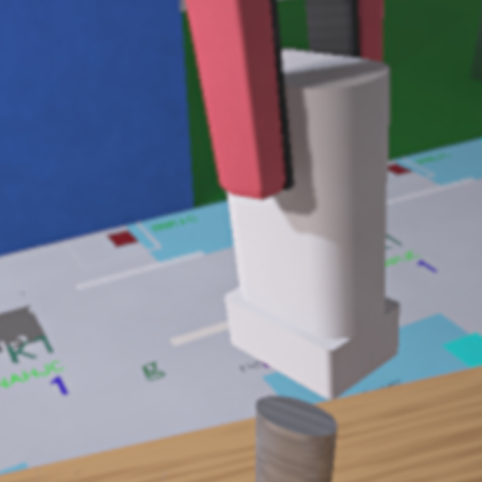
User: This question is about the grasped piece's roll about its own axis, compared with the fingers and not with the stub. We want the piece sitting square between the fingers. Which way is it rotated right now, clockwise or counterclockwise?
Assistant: Right now it's rotated clockwise, by 6°.
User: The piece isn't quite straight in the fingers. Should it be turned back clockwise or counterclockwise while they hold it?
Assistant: It should be turned back counterclockwise, 6 degrees.
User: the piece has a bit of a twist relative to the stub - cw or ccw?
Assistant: cw
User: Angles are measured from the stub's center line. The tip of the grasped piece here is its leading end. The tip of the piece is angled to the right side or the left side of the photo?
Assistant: It is angled to the right side.
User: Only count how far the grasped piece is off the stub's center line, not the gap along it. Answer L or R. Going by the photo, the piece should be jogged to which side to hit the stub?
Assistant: L
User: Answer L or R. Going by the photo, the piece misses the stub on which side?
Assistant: R
